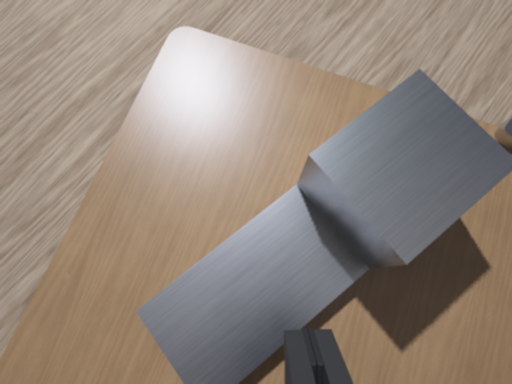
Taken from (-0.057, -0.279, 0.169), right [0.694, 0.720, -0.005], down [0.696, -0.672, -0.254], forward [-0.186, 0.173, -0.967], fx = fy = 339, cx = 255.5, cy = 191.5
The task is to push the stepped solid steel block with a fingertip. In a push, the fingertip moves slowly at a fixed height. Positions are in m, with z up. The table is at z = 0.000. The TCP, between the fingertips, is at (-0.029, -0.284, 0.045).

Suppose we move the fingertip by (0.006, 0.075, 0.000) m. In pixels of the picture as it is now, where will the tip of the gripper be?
(460, 214)

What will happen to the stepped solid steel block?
It slides, and turns counterclockwise by about 30° (seen from above).

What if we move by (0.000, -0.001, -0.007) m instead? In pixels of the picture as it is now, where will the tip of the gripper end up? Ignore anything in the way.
(303, 351)
